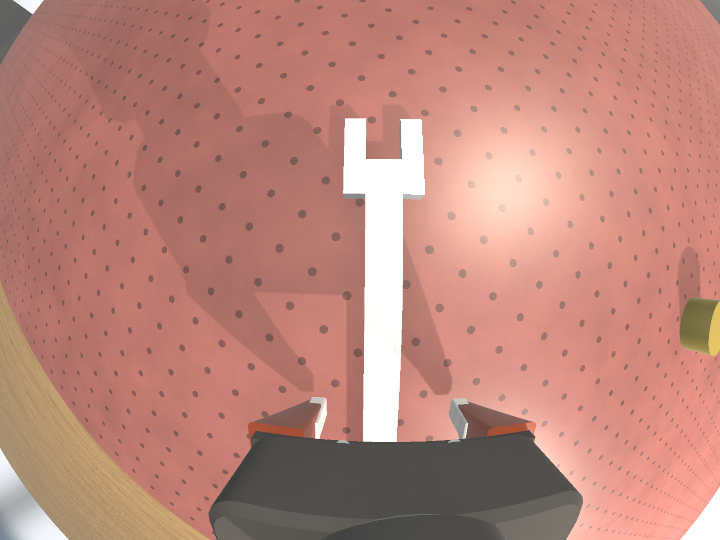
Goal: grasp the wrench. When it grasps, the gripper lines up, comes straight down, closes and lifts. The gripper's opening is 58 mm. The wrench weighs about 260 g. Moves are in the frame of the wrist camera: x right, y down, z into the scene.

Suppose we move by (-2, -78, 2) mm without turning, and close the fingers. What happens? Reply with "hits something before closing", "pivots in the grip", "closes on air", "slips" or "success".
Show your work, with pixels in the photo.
Open fingertips: (319, 237) and (450, 240)
Their height above the table: 5 mm
Way in: clear.
The fingers overlap it by 4 mm from their tips.
Width at the pads: 15 mm
Once gripped, the pads press on it head-on.
Weight: about 260 g
Center of mass: (382, 310), 31 mm horizontally from the middle of where it's gripped
The pads can hold that.
Answer: success

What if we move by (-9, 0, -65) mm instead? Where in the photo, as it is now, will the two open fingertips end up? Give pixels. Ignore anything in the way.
(272, 499) and (479, 502)
